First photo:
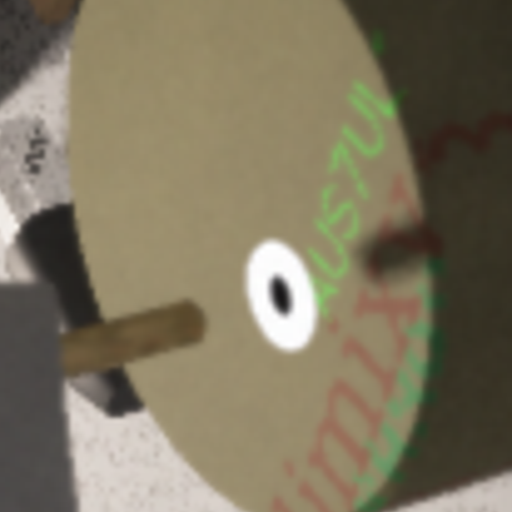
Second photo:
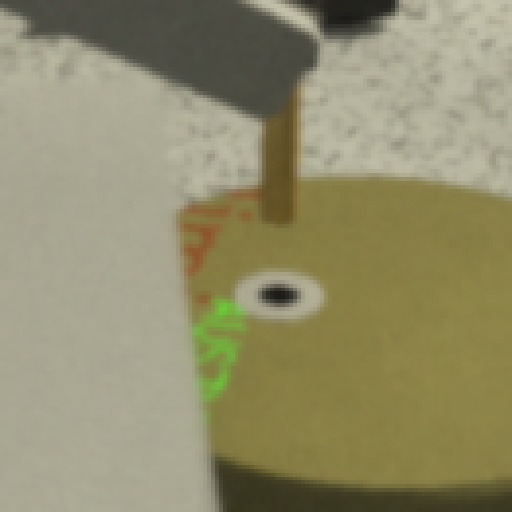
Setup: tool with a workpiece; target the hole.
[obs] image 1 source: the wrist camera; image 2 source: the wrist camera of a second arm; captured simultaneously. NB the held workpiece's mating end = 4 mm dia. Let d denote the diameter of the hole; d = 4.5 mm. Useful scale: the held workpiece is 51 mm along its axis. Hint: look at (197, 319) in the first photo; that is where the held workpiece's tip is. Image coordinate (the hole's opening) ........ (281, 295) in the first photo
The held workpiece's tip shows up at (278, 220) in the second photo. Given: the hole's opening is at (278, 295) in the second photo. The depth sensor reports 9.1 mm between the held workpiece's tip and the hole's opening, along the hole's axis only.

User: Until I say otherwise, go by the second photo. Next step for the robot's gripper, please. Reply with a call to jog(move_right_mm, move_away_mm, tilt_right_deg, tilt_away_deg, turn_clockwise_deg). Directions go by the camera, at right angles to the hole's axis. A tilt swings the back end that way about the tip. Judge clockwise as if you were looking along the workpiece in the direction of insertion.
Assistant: jog(0.2, 0.0, 0, 0, 0)
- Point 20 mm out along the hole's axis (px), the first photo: (89, 347)
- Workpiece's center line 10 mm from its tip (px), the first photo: (99, 346)
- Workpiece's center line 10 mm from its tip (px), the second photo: (280, 133)
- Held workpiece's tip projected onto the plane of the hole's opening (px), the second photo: (276, 295)
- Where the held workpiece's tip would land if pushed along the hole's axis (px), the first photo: (282, 296)
